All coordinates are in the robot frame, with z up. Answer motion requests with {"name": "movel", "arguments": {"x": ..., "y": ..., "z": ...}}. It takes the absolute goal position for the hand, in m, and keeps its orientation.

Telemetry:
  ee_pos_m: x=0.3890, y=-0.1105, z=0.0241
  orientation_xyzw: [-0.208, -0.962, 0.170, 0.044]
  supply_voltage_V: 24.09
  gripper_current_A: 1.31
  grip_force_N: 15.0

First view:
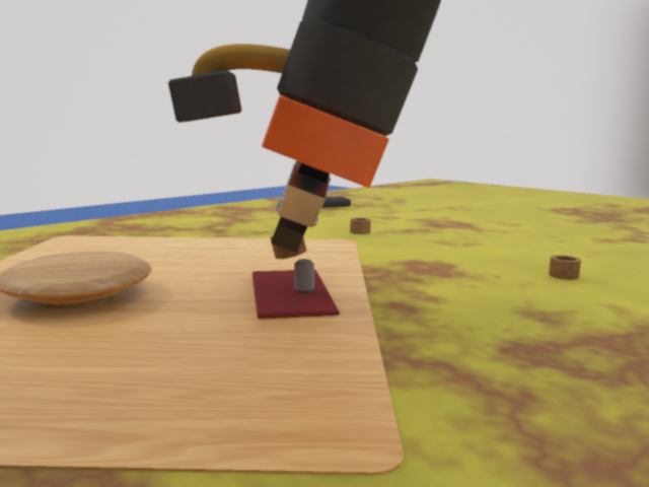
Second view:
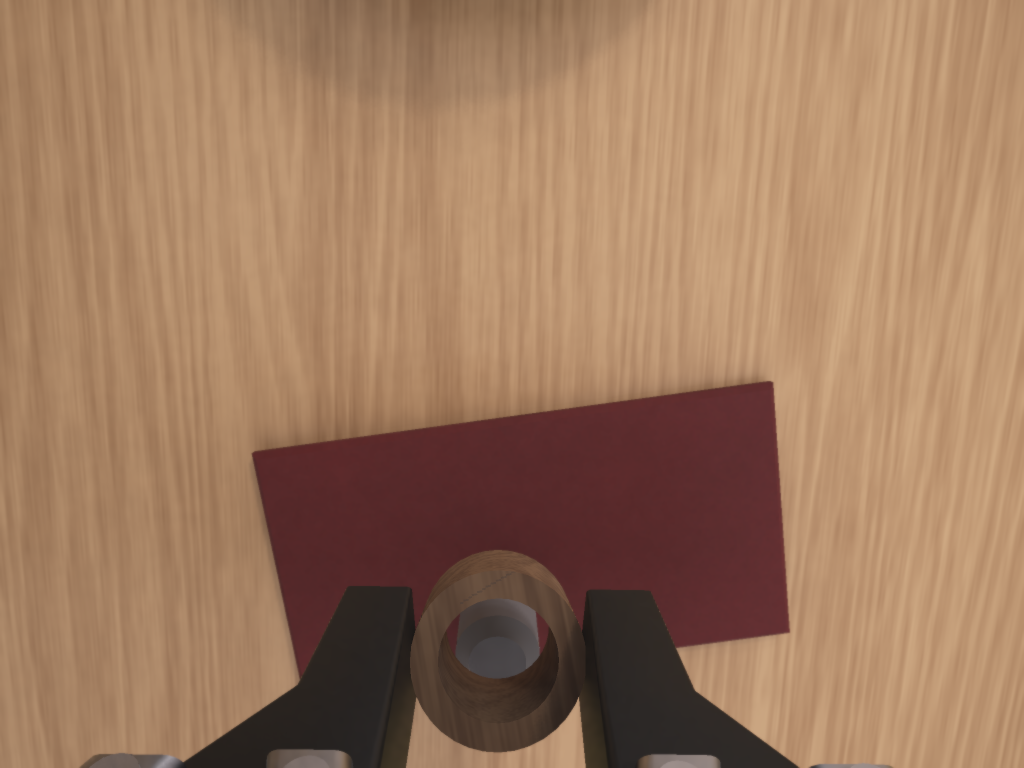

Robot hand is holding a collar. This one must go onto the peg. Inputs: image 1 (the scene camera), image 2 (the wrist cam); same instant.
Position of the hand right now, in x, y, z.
x=0.3890, y=-0.1105, z=0.0241
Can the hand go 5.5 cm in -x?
{"name": "movel", "arguments": {"x": 0.3340, "y": -0.1105, "z": 0.0241}}
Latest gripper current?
1.31 A
